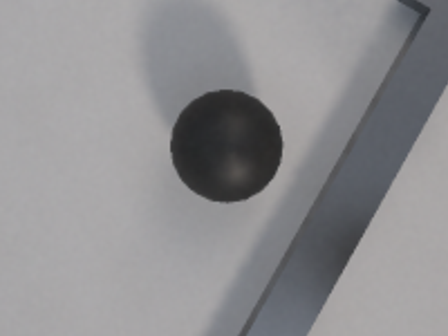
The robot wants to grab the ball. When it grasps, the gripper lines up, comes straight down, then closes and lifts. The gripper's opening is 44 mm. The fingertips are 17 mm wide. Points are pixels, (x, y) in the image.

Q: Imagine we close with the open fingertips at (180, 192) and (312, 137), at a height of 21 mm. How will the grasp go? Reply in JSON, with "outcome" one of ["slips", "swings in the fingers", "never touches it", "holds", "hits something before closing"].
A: {"outcome": "holds"}
